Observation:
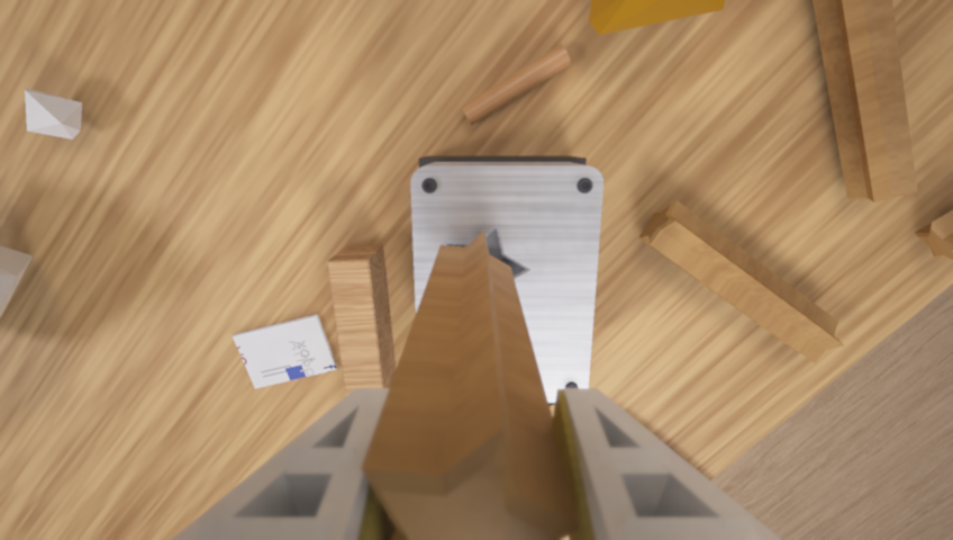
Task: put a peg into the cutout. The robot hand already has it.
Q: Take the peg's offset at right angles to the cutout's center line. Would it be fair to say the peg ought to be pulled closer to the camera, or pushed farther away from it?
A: pushed
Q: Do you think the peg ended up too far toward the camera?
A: Yes
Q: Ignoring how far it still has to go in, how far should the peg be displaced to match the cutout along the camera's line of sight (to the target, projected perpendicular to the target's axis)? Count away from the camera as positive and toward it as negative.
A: +3.2 mm
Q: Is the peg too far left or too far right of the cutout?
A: left
